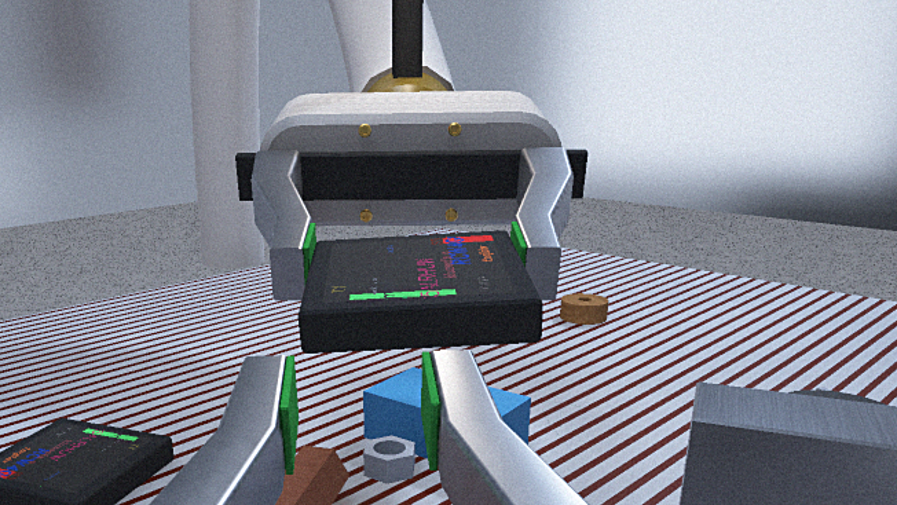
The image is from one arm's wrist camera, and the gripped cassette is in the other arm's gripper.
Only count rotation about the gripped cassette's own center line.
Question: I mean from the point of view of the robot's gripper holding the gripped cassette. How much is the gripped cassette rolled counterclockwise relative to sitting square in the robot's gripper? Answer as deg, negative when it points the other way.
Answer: -3
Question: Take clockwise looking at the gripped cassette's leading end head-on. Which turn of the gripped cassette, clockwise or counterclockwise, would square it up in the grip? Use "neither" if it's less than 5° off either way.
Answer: neither
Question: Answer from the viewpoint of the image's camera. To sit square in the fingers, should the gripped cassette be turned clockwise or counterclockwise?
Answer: clockwise
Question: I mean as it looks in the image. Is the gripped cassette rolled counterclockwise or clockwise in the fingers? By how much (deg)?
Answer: 3° counterclockwise
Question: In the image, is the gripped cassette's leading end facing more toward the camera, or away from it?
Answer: toward
